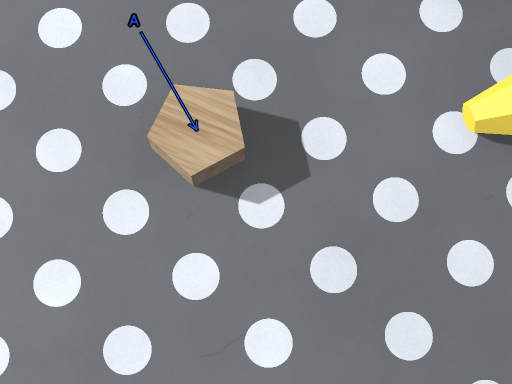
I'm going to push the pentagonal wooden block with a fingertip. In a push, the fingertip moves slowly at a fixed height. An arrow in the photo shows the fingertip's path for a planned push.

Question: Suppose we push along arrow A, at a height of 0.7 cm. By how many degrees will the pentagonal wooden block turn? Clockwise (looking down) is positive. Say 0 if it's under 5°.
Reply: 0
